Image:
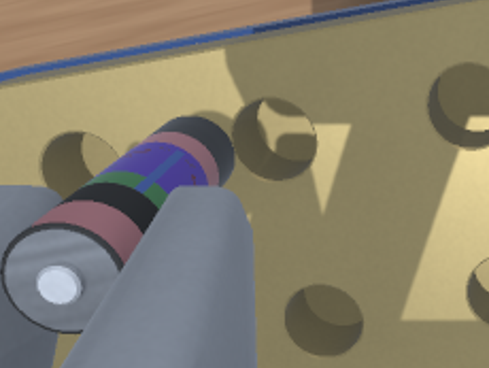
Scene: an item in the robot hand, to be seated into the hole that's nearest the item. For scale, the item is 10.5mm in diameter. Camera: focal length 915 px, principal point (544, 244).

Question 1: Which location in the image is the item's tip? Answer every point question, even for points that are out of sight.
(194, 154)

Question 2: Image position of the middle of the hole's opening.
(273, 140)

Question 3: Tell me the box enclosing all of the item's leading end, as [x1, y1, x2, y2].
[154, 116, 234, 191]

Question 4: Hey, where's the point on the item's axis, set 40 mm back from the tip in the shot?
(80, 264)

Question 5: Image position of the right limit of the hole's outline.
(314, 140)

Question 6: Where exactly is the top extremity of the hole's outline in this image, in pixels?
(269, 99)

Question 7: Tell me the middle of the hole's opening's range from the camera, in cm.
13.4 cm

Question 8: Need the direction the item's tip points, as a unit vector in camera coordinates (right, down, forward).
[-0.10, -0.34, 0.93]

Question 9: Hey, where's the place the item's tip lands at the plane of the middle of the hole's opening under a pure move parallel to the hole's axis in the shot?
(216, 141)

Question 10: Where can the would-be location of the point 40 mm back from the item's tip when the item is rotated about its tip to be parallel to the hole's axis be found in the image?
(30, 257)

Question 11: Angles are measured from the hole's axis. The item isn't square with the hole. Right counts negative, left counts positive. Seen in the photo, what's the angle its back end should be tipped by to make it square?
6°

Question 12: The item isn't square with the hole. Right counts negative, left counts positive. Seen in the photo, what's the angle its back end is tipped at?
-6°

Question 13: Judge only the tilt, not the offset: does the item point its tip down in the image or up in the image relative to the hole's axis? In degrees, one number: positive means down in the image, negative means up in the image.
-1
